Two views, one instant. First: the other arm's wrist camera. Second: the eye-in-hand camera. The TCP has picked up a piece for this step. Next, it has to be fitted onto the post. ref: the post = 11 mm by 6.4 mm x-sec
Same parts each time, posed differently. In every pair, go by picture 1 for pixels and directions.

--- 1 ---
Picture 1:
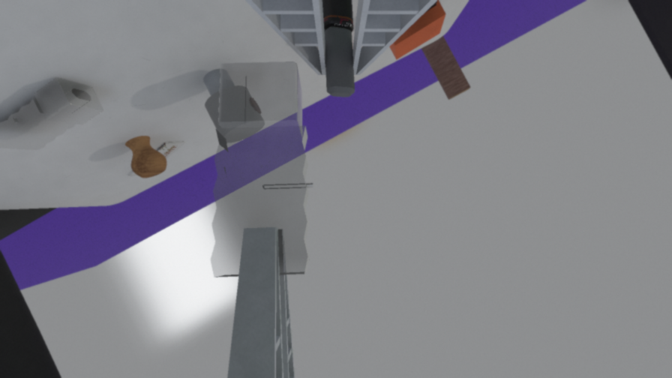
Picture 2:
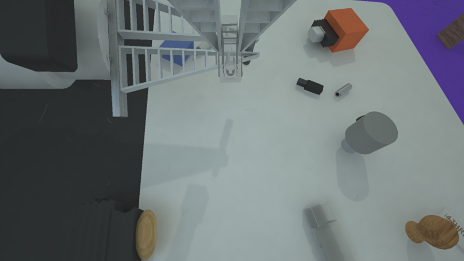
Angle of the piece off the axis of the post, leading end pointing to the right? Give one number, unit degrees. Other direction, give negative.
0

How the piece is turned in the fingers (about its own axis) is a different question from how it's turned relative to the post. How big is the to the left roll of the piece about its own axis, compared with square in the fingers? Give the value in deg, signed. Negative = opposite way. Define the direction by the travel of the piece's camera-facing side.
1

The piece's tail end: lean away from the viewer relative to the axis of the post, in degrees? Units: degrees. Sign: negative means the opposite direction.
-1

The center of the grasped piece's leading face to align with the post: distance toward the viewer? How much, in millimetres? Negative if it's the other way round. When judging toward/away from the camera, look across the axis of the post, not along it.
-17

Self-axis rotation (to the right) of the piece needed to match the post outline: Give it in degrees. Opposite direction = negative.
12

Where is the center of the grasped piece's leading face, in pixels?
(264, 78)

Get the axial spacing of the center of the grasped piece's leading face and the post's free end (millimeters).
3 mm

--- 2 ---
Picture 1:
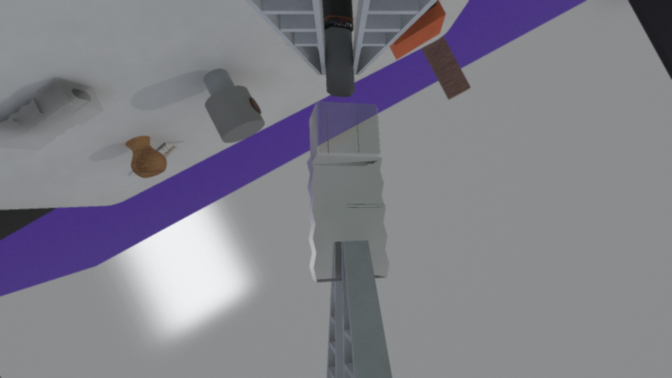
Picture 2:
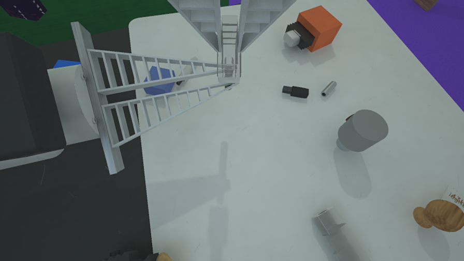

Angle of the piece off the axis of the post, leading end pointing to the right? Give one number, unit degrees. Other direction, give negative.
0

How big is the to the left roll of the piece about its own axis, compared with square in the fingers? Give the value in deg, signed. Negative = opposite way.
0

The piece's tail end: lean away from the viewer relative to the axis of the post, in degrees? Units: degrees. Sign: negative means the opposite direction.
0

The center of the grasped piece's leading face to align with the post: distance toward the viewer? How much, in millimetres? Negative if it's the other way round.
0

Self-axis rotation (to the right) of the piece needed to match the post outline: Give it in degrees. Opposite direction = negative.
0

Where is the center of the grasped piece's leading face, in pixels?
(341, 112)

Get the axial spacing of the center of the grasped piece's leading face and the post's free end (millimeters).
7 mm

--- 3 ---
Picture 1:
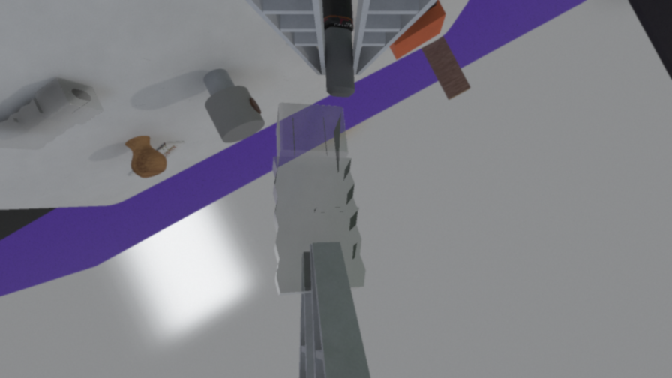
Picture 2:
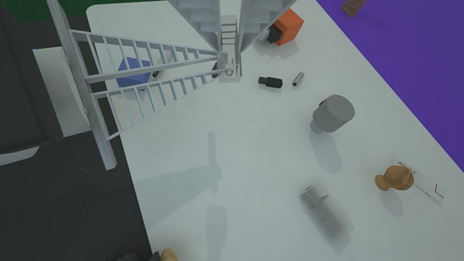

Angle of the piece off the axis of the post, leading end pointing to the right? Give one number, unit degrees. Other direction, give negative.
-3

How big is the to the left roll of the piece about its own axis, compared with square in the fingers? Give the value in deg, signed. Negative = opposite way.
3

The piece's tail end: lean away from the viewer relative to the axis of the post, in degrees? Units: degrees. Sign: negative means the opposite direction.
-12

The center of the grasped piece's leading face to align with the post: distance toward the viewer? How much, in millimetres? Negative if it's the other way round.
-2

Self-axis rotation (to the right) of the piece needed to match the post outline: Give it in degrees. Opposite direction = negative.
0

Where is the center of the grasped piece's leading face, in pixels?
(308, 119)

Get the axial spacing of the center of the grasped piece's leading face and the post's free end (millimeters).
10 mm

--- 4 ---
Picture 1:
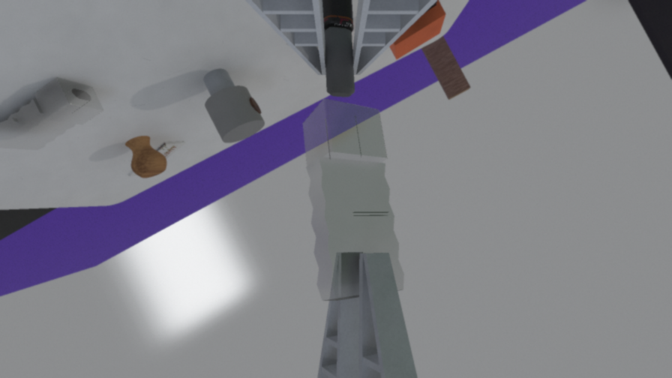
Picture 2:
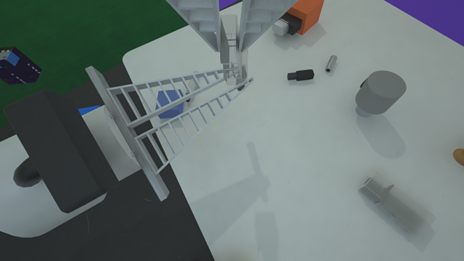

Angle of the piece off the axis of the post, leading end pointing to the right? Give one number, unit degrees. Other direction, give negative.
-4

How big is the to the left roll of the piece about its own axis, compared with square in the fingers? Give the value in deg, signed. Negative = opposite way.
0

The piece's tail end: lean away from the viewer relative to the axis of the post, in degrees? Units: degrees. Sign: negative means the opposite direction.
-6

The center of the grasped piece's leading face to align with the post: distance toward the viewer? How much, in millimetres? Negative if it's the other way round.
-6

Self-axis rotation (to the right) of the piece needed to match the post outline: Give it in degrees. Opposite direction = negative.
-16

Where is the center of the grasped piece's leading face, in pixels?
(340, 116)

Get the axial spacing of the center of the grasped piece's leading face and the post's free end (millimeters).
11 mm
